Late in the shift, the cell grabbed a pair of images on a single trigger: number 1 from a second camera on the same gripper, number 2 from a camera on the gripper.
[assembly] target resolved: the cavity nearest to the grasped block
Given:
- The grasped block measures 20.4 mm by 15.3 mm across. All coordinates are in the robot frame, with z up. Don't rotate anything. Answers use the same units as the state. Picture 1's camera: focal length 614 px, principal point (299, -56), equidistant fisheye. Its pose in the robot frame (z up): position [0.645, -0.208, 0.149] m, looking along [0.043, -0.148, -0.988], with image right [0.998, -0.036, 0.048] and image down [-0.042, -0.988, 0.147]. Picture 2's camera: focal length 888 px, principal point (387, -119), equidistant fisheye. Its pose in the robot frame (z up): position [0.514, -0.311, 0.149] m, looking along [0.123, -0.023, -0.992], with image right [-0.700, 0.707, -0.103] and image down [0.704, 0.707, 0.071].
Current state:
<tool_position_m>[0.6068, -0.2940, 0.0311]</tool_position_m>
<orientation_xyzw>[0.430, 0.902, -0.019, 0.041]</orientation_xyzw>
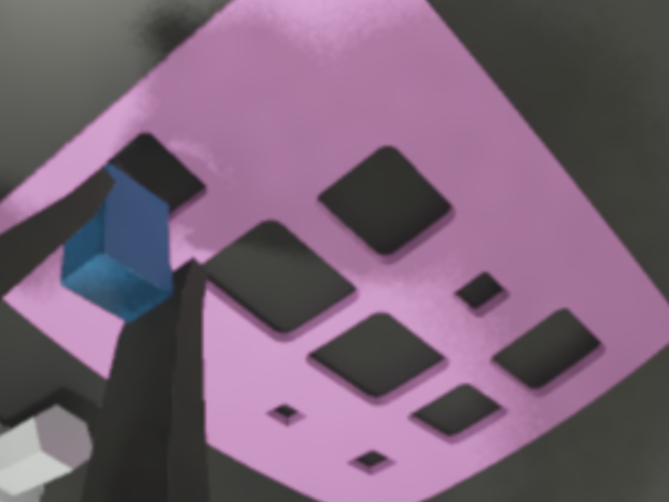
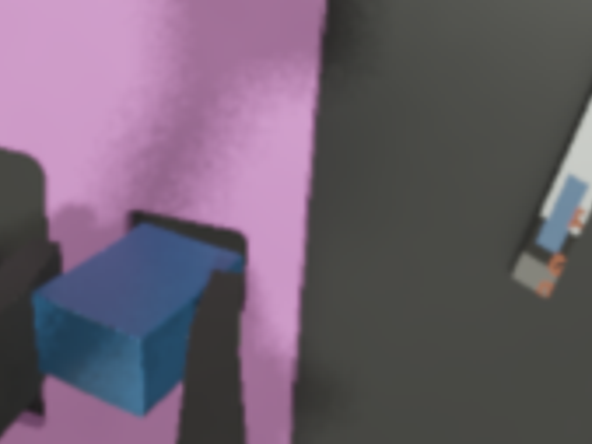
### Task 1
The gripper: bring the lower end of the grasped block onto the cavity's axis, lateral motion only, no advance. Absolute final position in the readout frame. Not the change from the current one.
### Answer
[0.6137, -0.2947, 0.0311]
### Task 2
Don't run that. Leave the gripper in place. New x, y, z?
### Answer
[0.6068, -0.2940, 0.0311]
